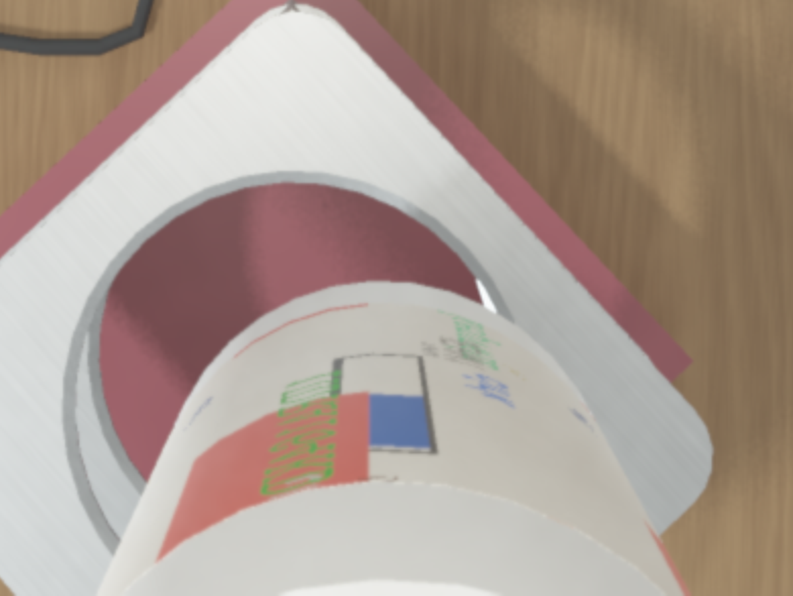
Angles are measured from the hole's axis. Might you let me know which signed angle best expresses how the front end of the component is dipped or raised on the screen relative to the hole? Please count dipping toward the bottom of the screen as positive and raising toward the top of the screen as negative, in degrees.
+2°
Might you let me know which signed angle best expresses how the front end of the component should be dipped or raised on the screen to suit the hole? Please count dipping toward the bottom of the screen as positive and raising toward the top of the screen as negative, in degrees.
-2°
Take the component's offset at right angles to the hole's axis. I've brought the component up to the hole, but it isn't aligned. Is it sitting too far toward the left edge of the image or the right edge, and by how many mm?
The right edge, 12.9 mm
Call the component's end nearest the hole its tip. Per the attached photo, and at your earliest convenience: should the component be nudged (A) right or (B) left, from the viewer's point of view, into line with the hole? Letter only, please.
B
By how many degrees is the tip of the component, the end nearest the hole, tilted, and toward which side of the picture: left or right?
3° to the right
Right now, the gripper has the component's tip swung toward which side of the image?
Right
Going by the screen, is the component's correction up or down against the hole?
The correction is up on the screen.
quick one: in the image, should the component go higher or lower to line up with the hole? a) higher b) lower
a
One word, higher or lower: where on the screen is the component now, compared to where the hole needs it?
lower
